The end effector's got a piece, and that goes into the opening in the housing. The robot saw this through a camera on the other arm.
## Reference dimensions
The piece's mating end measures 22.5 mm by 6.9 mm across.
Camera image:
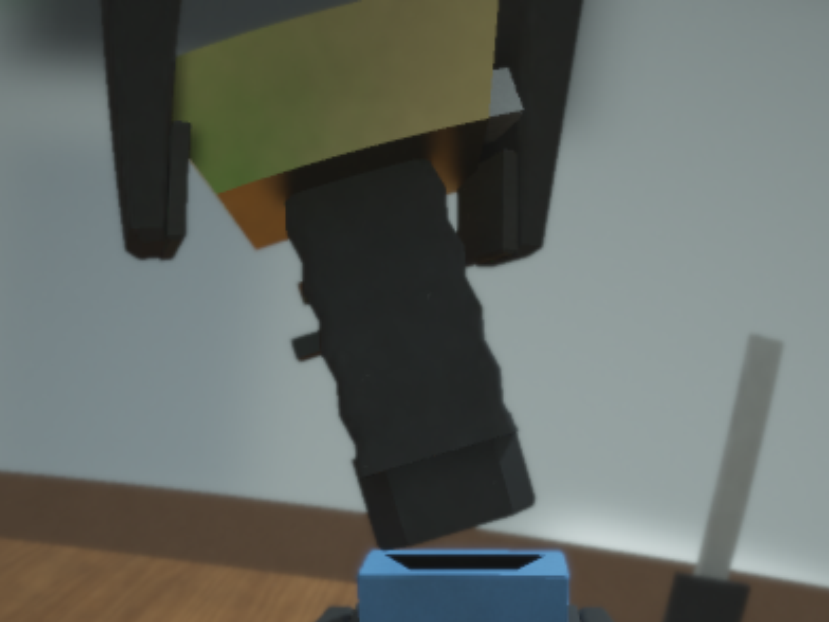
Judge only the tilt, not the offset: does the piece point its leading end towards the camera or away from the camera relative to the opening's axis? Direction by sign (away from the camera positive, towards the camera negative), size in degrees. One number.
-10

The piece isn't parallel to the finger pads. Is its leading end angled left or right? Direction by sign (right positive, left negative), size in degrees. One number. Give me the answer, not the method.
13

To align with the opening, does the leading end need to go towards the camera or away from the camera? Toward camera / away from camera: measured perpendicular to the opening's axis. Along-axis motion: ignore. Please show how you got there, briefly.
Leading end at [460, 529], opening at [464, 561]
Gap along the axis ≈ 5.9 mm
Pushed straight in, it lands at [460, 572]
Its miss has a component of 10.7 px towards the camera
Scale that way ≈ 2.19 px/mm
Offset = 10.7 / 2.19 = 4.9 mm
So: Away

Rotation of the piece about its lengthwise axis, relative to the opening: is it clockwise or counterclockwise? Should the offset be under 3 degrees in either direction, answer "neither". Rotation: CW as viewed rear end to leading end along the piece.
Counterclockwise

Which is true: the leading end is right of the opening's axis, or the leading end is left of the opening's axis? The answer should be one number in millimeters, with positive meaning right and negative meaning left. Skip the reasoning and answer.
-0.5
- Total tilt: 19 degrees
